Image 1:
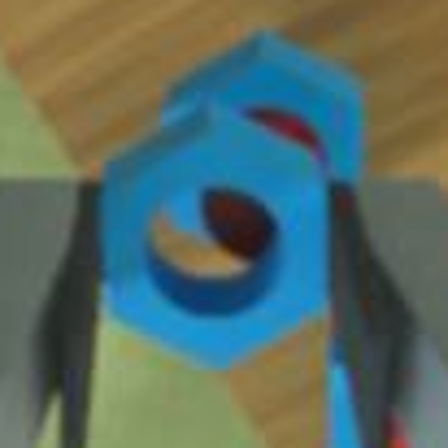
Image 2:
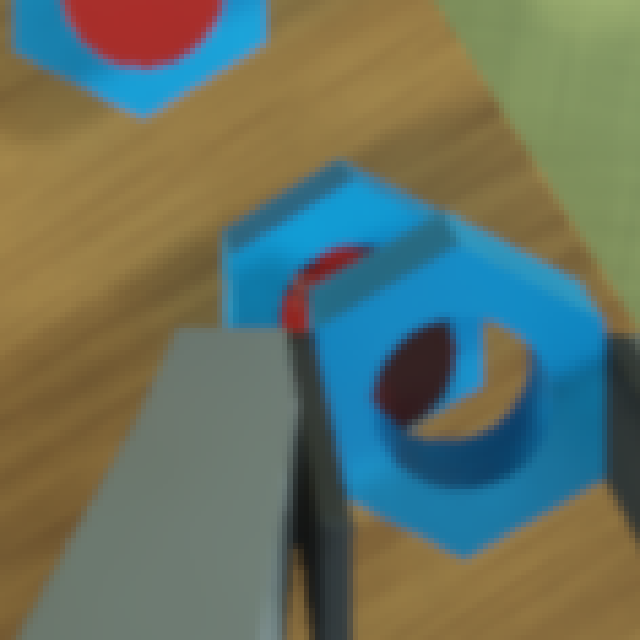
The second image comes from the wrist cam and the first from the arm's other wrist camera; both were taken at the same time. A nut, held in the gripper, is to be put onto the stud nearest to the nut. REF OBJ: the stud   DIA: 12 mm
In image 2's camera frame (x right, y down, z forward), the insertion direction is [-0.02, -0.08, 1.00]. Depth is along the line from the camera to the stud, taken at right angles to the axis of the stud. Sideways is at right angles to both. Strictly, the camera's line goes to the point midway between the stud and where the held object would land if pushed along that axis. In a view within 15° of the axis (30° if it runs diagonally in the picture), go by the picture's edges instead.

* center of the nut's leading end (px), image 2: (444, 358)
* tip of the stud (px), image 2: (377, 358)
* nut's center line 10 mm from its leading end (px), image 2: (461, 402)
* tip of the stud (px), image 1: (263, 209)
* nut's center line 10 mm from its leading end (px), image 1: (214, 252)
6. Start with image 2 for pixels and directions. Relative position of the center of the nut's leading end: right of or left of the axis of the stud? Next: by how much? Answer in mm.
right, 4.2 mm
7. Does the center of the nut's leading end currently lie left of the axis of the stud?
no
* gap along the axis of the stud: 0.9 mm
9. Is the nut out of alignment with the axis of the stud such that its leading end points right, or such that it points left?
right
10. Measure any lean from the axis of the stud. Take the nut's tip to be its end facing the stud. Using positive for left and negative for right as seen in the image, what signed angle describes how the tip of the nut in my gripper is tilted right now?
-4°
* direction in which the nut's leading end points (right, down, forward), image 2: [0.03, -0.13, 0.99]
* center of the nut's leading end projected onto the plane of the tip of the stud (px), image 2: (442, 355)
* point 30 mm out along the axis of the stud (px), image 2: (447, 489)
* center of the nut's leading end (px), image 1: (212, 214)
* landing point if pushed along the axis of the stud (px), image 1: (212, 211)
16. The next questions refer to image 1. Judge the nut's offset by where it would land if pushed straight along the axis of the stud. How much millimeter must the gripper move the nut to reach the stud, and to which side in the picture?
4.7 mm to the right
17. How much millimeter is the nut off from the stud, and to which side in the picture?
4.7 mm to the left
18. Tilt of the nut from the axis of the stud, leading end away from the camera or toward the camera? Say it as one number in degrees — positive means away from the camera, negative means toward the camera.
+3
